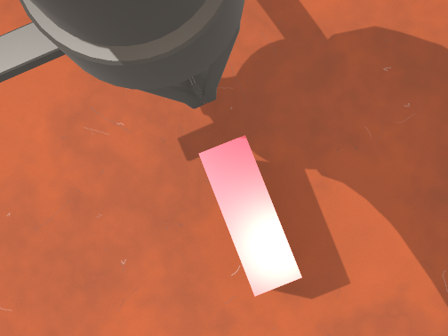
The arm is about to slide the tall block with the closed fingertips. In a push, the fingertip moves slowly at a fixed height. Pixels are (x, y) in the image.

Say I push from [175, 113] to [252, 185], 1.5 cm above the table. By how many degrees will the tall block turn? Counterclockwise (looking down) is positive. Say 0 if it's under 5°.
-6
